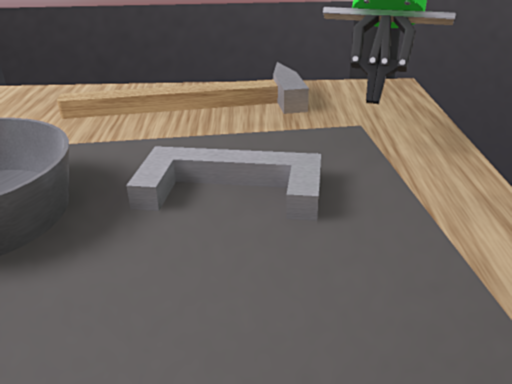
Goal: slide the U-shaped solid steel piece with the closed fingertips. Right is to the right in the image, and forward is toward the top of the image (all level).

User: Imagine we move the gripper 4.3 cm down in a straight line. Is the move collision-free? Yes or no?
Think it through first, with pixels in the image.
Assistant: Path of the gripper's tip: (372, 102) to (367, 146)
Height above the table: 5.4 cm to 1.2 cm
Nothing is in the way.
Answer: Yes
